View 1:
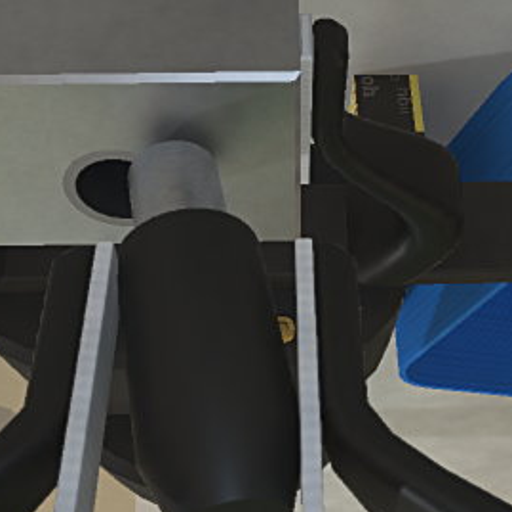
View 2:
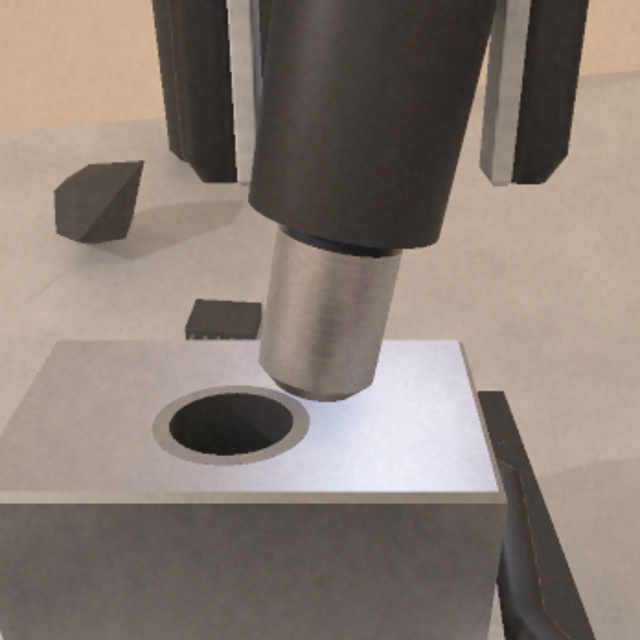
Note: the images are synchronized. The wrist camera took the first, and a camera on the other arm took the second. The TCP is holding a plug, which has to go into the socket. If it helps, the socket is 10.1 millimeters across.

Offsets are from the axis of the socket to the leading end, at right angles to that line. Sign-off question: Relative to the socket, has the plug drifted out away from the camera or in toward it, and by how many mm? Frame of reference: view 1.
In toward the camera, 6.1 mm

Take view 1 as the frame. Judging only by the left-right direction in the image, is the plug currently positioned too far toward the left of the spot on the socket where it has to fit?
No

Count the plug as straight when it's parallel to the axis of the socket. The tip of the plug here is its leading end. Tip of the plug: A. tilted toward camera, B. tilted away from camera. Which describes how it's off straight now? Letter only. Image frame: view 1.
B

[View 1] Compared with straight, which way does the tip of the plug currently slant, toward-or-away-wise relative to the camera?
Away from the camera

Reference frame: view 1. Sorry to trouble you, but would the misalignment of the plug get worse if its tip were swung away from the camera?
Yes

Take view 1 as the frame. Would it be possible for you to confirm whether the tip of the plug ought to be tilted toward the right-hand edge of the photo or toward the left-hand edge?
It ought to be tilted toward the right-hand edge.

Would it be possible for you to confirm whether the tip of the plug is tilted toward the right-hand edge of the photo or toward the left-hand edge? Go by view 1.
It is tilted toward the left-hand edge.

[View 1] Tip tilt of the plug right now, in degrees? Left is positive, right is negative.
+9.6°
